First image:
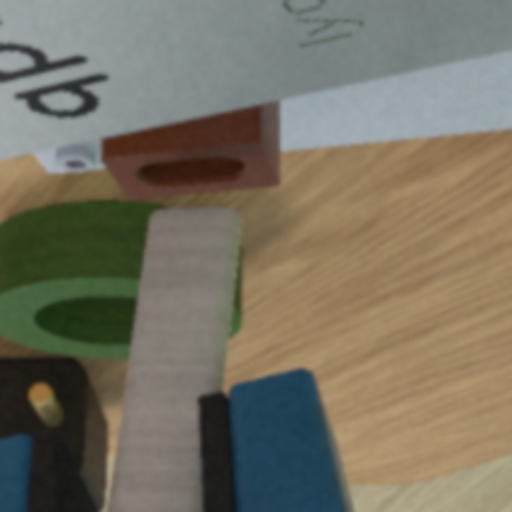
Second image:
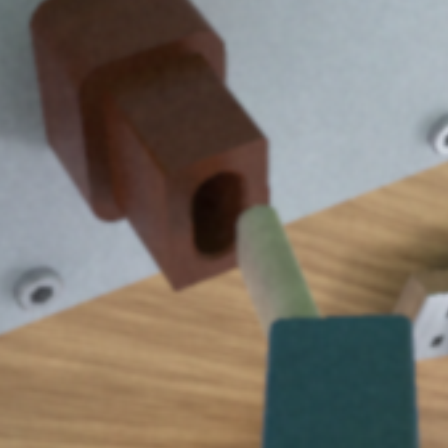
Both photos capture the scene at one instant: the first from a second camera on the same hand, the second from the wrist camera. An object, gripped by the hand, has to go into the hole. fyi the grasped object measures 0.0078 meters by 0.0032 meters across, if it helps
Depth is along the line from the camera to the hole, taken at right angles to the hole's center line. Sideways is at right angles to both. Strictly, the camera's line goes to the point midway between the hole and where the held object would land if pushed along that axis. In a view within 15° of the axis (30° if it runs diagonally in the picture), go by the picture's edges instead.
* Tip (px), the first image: (196, 214)
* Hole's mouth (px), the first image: (191, 172)
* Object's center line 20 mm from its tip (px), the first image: (168, 434)
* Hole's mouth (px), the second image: (219, 216)
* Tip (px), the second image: (255, 235)
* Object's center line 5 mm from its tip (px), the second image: (275, 283)
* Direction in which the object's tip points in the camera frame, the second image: [-0.33, -0.76, 0.56]
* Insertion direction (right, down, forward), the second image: [-0.51, -0.67, 0.54]
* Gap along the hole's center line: 3 mm
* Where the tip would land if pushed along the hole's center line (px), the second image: (237, 209)
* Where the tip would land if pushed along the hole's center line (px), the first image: (197, 179)

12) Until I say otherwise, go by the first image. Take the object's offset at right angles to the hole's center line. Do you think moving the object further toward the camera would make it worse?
No

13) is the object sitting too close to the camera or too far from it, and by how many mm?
too far from the camera, 1 mm

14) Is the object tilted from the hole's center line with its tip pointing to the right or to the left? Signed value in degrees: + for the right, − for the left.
6

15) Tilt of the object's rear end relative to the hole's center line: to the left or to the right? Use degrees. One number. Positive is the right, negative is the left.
-6

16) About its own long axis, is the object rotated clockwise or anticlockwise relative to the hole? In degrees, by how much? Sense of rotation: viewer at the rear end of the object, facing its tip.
0°

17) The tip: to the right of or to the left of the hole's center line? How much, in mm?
0 mm

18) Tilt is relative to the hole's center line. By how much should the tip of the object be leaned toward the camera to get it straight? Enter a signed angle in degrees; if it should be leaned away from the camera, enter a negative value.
10°

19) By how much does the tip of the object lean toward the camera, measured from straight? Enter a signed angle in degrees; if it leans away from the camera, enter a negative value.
-10°

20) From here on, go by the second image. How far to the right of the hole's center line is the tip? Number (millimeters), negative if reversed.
1
